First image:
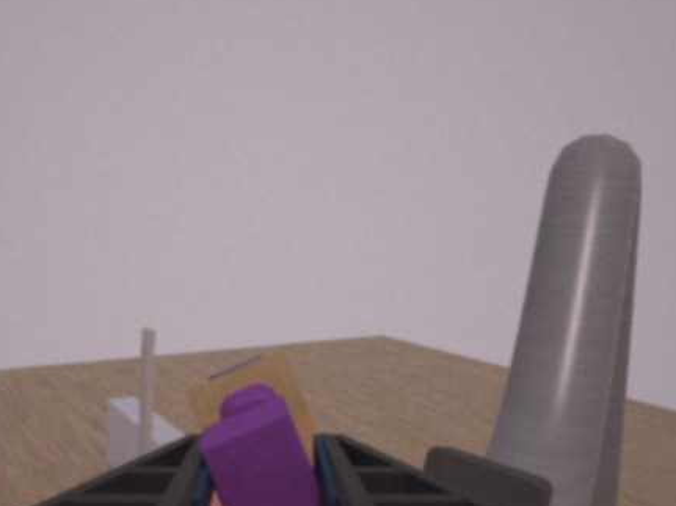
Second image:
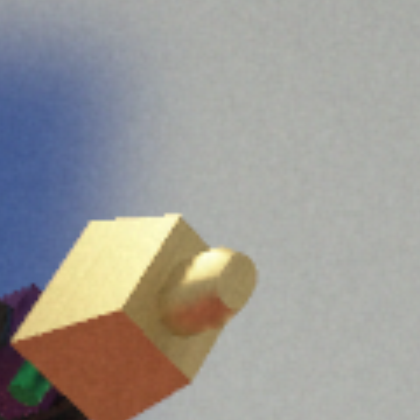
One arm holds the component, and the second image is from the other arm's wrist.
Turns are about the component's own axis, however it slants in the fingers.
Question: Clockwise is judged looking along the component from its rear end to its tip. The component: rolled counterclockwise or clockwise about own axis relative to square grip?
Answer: Counterclockwise
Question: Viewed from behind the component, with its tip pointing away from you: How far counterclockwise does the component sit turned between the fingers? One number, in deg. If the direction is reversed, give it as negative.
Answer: 22
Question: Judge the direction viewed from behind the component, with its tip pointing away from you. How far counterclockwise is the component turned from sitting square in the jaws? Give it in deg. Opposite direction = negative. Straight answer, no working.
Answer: 22
